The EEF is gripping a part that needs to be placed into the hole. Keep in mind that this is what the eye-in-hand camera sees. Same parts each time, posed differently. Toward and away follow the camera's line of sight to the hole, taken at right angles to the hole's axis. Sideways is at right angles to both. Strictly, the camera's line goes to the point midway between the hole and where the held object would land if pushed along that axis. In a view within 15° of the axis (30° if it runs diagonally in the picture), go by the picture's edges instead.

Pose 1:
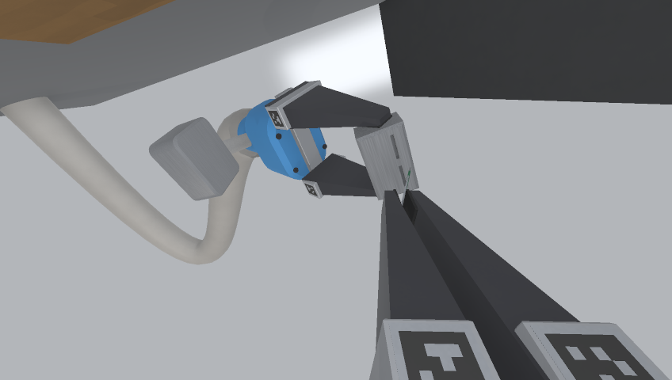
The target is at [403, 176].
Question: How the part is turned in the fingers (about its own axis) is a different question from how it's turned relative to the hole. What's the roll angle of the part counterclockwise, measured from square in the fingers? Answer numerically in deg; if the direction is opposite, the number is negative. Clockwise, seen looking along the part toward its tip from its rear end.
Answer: -1
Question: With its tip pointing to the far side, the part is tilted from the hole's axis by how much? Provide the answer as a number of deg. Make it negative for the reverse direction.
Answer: 13
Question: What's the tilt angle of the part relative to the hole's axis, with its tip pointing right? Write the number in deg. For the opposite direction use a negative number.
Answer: 16
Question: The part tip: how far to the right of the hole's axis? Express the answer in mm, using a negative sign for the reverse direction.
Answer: 1.8
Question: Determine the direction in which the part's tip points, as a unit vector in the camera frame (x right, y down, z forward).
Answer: [0.38, -0.49, 0.78]

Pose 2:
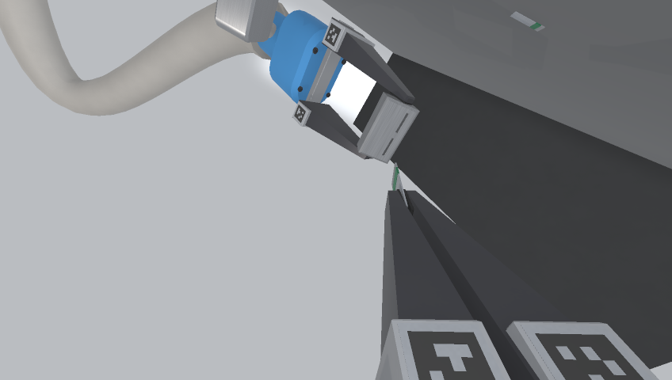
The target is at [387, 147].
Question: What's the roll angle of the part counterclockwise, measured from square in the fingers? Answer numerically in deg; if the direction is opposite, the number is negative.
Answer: 2
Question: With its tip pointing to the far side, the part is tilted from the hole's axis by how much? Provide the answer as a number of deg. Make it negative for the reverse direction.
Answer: -4
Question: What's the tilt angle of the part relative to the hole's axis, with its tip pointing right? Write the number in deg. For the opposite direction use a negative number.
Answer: 5
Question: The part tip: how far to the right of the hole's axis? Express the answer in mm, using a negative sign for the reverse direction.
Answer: -3.2
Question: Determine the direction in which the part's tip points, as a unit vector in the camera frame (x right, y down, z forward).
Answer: [0.09, -0.63, 0.77]

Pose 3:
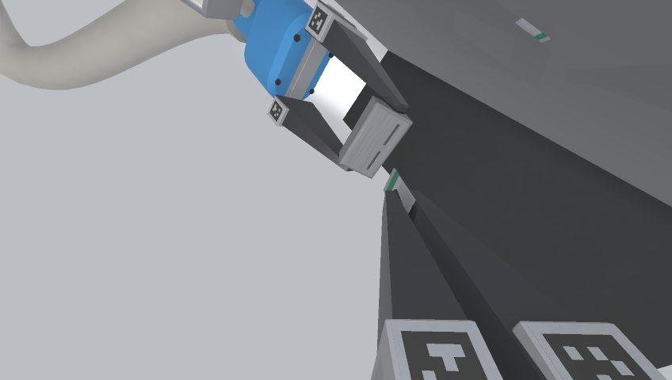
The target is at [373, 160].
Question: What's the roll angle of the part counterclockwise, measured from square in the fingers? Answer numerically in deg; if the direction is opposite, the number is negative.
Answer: -18
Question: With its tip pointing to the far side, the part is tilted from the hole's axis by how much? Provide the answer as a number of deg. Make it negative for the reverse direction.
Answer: 5
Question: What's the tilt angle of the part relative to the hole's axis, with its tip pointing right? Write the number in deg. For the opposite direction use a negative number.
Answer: -4
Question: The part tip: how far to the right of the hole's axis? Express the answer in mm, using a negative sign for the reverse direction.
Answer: 5.2
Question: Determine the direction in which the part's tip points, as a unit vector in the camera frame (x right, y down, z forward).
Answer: [0.00, -0.49, 0.87]

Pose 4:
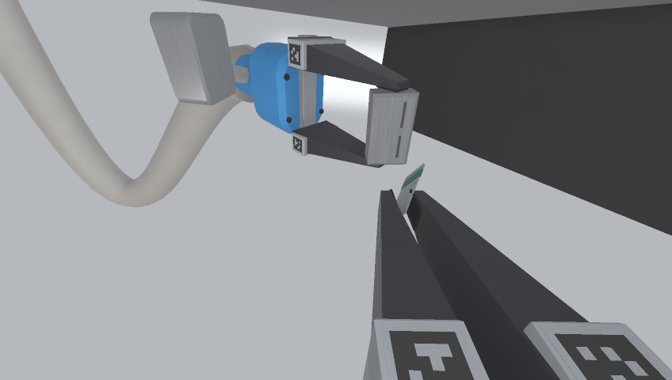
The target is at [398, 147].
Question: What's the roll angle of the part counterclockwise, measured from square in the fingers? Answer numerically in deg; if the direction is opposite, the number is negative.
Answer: -24
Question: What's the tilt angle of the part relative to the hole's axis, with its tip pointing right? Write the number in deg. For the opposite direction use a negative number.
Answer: 31
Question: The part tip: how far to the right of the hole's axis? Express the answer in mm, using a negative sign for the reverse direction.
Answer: 1.0
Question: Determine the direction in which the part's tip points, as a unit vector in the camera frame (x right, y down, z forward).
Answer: [0.47, -0.68, 0.55]
